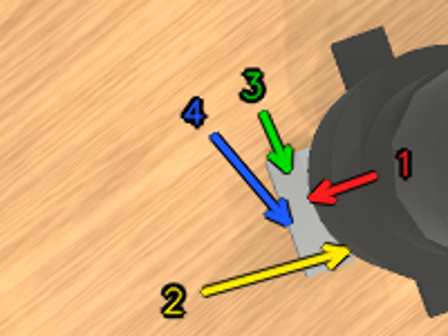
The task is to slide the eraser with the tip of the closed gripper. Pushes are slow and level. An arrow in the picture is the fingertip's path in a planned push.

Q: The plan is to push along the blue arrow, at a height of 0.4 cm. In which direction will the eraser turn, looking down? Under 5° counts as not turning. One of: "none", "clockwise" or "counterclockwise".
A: none
